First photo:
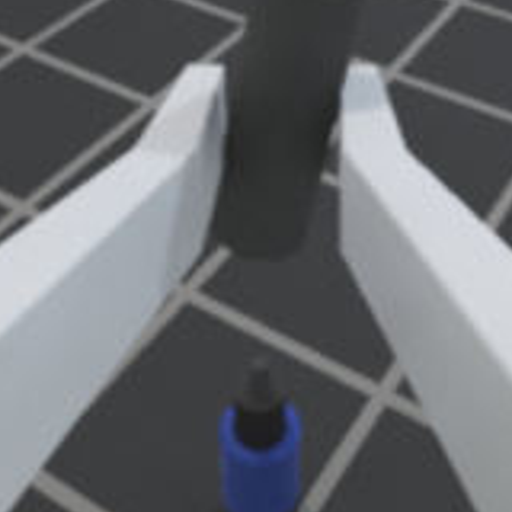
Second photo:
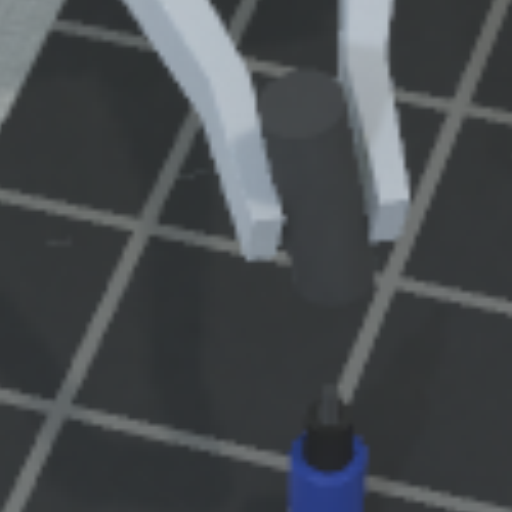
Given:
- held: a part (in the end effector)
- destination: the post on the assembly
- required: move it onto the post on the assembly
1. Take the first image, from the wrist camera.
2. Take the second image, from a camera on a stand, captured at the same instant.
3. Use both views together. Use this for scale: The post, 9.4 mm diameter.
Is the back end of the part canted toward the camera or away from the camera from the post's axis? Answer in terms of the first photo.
away
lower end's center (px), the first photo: [258, 227]
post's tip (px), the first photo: [259, 362]
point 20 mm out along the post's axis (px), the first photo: [258, 275]
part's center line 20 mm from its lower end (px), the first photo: [282, 115]
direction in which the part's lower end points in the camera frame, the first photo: [-0.19, 0.85, 0.49]
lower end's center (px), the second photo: [334, 273]
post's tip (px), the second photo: [330, 390]
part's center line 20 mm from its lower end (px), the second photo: [320, 198]
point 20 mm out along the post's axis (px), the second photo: [333, 312]
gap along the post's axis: 29.9 mm
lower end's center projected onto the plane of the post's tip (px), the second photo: [330, 390]
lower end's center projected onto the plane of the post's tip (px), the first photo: [259, 361]
